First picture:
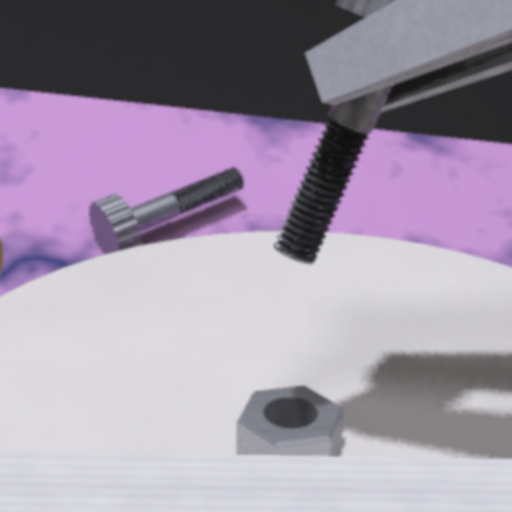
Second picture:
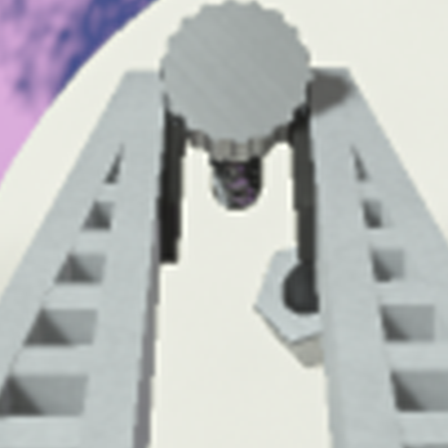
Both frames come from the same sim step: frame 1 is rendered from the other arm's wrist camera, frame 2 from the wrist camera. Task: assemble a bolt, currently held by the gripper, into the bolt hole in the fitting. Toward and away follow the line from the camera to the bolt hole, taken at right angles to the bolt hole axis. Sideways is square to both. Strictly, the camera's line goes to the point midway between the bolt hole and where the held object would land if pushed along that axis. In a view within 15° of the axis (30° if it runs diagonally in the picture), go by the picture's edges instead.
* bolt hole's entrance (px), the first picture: (290, 412)
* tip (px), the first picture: (293, 254)
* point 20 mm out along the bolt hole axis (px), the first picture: (294, 284)
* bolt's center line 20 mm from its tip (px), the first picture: (356, 108)
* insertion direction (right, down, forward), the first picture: [0.00, 0.89, 0.46]
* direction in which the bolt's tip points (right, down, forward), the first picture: [-0.37, 0.89, 0.26]
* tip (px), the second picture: (236, 186)
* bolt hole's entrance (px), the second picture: (309, 287)
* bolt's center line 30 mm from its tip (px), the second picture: (235, 92)
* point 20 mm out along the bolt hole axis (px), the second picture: (255, 206)
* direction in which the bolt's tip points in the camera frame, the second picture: [-0.01, 0.43, 0.90]
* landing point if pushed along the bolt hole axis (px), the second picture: (305, 288)
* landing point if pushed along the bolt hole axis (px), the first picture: (289, 414)

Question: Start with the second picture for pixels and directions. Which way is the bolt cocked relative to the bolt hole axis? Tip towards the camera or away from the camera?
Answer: away

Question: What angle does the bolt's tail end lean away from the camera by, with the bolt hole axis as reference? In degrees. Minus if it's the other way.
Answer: -22.3

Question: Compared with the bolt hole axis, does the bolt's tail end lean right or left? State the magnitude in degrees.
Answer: right, 9.7°

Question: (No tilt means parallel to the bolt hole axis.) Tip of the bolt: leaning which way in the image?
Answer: Left
